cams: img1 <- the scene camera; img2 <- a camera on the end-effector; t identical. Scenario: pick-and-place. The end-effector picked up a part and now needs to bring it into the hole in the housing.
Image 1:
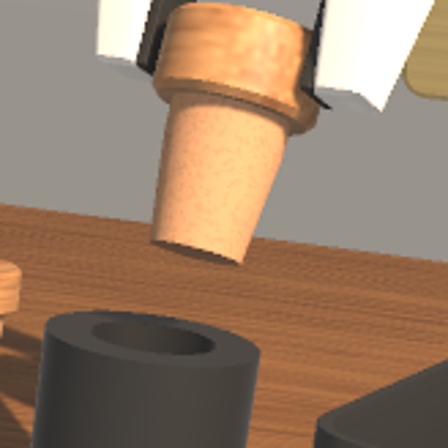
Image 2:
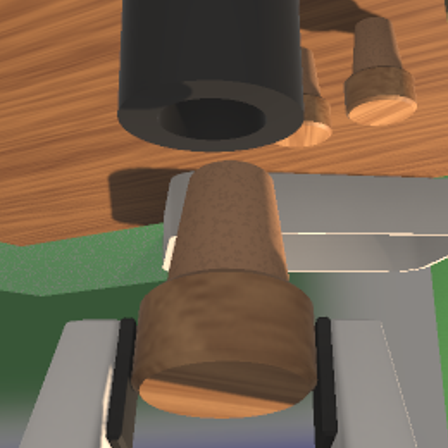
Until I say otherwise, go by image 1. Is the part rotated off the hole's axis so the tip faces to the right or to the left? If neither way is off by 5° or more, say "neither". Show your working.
Tip at (194, 253)
20 mm back along its center line: (234, 102)
If it were straight, that would be at (216, 96)
The difference has a component of 18.6 px to the right
At about 7.91 px/mm, that's 18.6 / 7.91 = 2.4 mm
Its back end leans asin(2.4 / 20) = 7° that way, so its tip points to the left
=> Left
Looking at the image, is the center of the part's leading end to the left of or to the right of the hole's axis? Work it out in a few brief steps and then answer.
Tip at (194, 253), hole at (153, 337)
Gap along the axis ≈ 11.4 mm
Pushed straight in, it lands at (182, 339)
Its miss has a component of 29.5 px to the right
Scale that way ≈ 7.75 px/mm
Offset = 29.5 / 7.75 = 3.8 mm
=> Right
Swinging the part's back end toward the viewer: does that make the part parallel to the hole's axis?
Yes
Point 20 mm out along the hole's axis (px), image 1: (174, 184)
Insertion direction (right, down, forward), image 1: [-0.13, 0.95, 0.27]
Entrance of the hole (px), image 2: (212, 120)
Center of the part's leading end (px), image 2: (231, 186)
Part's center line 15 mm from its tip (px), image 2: (228, 279)
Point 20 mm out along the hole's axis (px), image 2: (213, 250)
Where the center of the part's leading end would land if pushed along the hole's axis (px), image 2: (230, 112)
